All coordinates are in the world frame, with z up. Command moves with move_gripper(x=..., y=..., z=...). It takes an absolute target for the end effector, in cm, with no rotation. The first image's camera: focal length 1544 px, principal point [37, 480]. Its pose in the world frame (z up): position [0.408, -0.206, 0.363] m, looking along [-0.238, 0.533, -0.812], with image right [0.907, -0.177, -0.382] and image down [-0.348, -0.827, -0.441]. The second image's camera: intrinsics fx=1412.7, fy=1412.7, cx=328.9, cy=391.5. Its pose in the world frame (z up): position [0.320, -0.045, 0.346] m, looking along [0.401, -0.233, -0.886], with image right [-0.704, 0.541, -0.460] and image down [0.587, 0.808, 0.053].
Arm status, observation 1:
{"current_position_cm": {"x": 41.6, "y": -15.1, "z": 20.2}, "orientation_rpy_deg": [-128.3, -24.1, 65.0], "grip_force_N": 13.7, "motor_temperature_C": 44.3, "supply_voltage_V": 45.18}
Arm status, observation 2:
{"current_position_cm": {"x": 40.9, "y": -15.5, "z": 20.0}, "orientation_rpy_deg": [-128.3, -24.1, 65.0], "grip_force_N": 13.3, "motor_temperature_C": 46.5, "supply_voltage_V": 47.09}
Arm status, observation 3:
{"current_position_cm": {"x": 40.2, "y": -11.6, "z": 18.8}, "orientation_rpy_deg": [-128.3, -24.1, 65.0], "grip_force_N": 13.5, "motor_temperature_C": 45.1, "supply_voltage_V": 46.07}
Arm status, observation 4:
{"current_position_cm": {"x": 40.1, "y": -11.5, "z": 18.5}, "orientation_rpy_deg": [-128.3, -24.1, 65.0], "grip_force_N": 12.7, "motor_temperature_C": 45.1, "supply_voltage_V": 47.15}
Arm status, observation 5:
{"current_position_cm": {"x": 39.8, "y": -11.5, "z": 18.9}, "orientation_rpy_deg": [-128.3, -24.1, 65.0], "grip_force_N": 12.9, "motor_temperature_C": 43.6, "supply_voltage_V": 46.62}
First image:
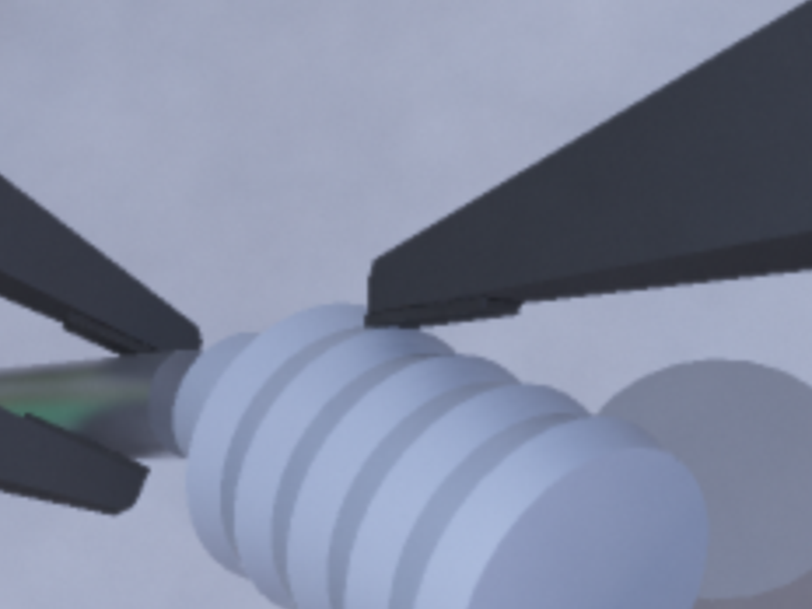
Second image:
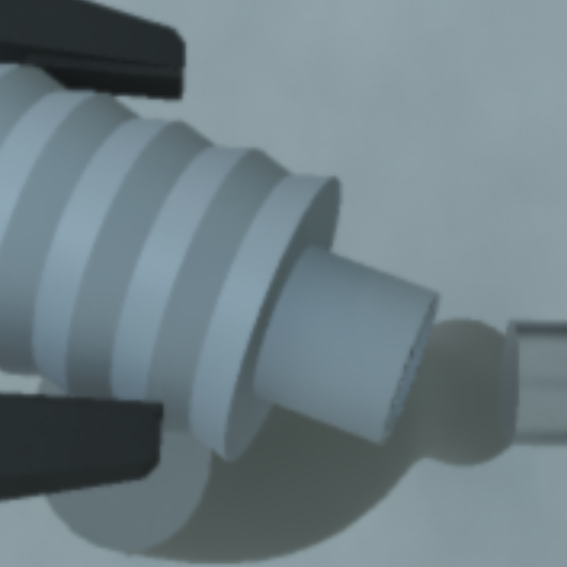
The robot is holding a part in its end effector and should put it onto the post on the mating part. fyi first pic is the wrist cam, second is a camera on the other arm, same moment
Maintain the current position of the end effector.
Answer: move_gripper(x=39.8, y=-11.5, z=18.9)

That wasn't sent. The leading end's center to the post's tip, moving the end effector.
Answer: move_gripper(x=39.1, y=-10.7, z=18.1)
